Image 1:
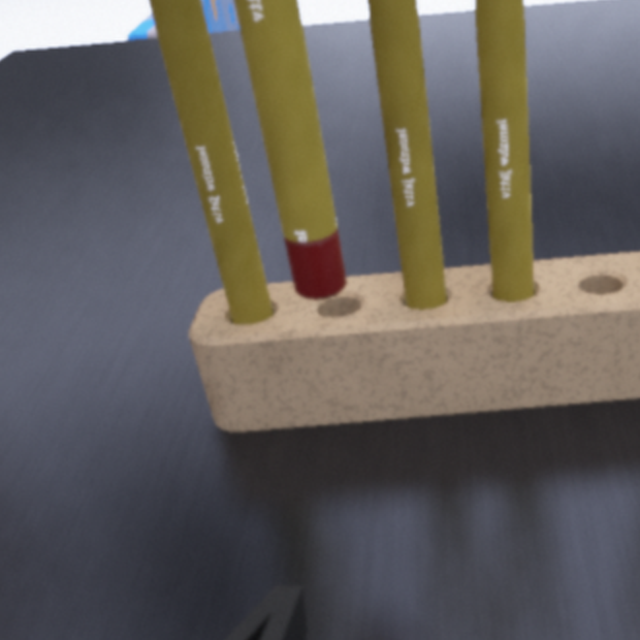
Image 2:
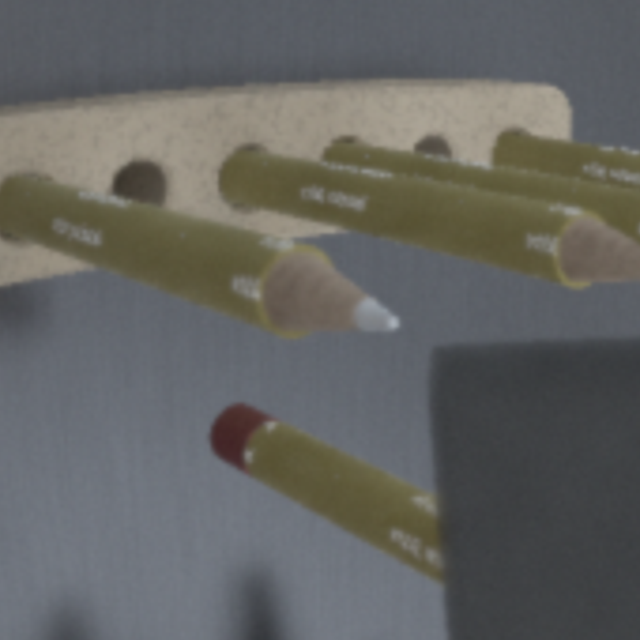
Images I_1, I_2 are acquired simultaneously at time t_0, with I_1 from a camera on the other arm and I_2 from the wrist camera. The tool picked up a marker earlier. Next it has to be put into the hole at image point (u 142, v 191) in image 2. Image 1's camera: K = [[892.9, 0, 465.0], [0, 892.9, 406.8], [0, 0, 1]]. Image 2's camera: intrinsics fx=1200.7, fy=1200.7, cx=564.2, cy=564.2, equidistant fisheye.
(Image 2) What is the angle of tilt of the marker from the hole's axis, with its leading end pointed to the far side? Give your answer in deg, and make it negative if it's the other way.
0
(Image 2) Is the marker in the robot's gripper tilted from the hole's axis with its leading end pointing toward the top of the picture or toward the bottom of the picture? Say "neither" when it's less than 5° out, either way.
neither
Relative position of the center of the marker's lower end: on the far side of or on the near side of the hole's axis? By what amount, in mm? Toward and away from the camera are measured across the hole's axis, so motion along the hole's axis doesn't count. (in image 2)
Far side, 23 mm
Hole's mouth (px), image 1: (338, 304)
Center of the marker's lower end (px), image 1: (321, 289)
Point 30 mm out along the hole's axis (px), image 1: (320, 200)
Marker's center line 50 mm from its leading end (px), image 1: (276, 50)
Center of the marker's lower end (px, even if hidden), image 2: (233, 431)
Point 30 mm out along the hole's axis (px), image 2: (216, 208)
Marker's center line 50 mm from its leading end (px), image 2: (394, 516)
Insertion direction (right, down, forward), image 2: [-0.70, -0.34, 0.63]
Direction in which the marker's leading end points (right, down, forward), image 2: [-0.70, -0.34, 0.63]
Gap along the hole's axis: 27 mm
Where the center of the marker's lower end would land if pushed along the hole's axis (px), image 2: (168, 397)
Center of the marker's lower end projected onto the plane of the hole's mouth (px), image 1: (340, 391)
